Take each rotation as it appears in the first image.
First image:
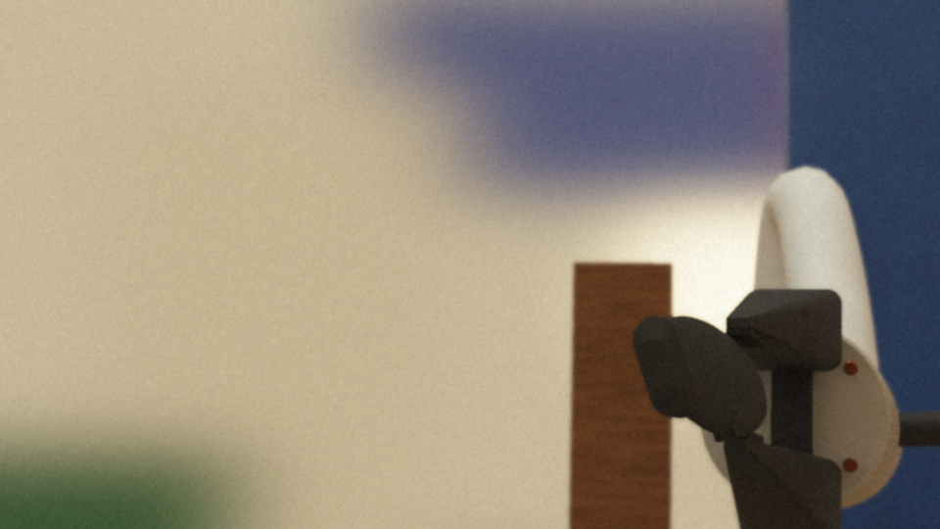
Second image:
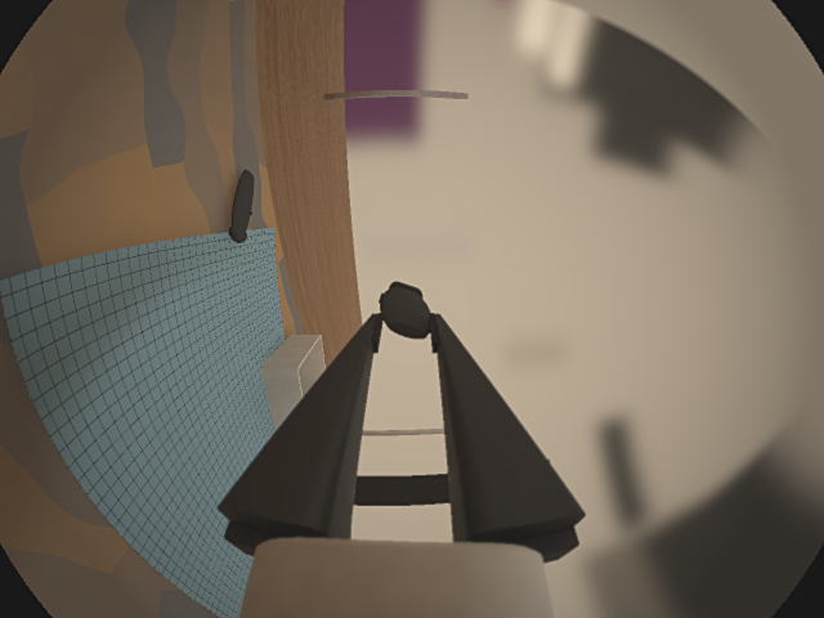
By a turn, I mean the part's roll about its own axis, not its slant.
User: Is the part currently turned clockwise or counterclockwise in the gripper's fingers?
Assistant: counterclockwise
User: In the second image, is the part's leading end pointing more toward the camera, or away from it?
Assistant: away
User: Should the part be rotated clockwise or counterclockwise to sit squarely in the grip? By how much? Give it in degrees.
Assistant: clockwise, 20°
